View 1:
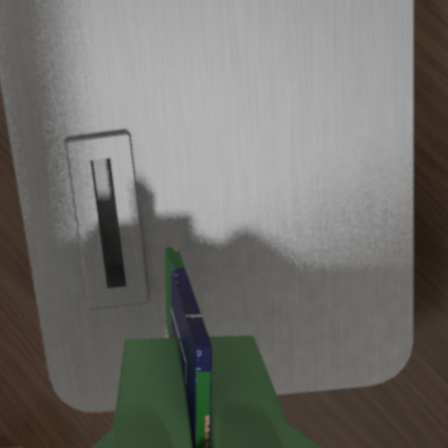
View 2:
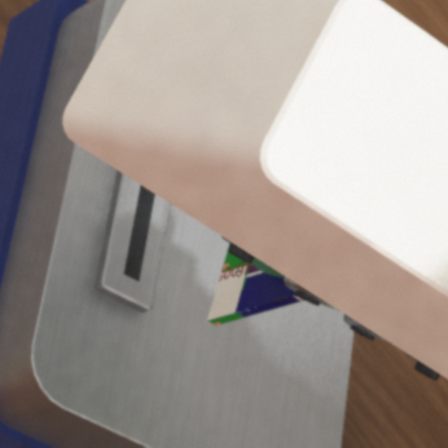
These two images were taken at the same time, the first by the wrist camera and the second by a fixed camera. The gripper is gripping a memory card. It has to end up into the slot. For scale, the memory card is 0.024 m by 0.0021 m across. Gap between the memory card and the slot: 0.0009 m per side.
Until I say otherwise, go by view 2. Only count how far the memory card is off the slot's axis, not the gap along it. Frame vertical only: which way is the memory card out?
Toward the bottom
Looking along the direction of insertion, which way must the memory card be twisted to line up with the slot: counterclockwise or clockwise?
counterclockwise
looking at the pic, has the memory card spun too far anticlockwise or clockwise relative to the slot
clockwise
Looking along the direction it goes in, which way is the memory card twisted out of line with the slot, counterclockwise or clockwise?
It's twisted 5° clockwise out of line.
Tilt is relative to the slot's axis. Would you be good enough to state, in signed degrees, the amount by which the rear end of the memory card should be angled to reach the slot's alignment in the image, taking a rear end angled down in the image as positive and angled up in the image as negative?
-4°
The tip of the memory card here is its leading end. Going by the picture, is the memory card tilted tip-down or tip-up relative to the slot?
tip-up
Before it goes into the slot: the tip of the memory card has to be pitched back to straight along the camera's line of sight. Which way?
Toward the lens
